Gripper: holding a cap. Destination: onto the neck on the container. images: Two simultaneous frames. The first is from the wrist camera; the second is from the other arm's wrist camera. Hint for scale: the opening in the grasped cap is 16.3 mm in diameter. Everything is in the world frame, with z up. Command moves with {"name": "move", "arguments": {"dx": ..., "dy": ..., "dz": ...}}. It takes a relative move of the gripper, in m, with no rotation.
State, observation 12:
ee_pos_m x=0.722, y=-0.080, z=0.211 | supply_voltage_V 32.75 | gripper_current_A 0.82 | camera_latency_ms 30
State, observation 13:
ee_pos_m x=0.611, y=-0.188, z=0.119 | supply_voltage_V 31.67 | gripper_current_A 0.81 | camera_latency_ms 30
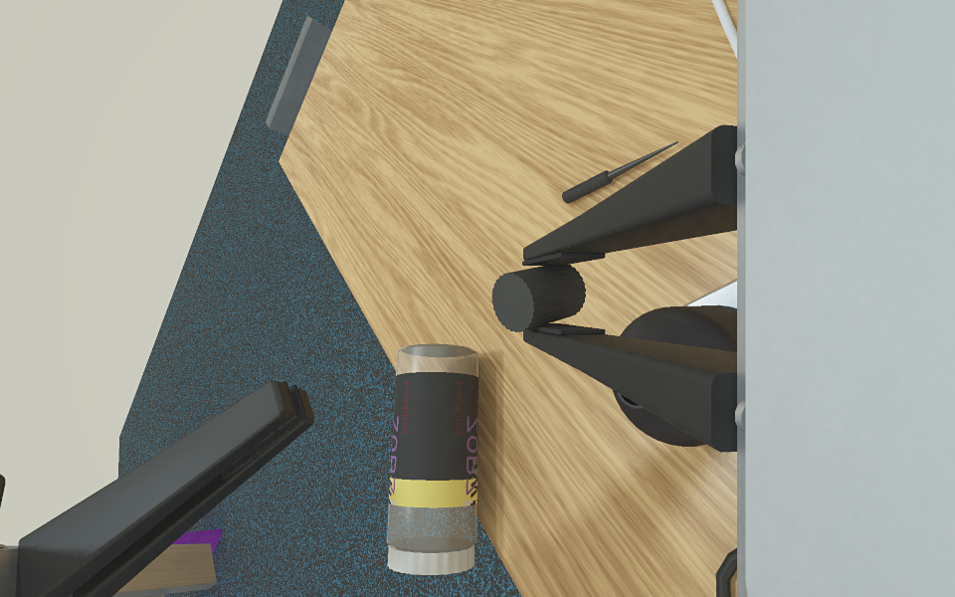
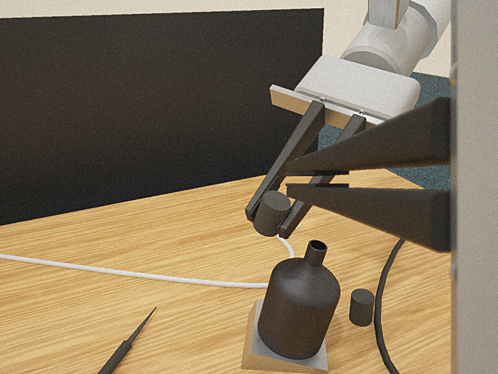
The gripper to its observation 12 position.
{"name": "move", "arguments": {"dx": 0.111, "dy": 0.108, "dz": 0.092}}
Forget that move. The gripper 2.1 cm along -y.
{"name": "move", "arguments": {"dx": 0.000, "dy": -0.021, "dz": 0.000}}
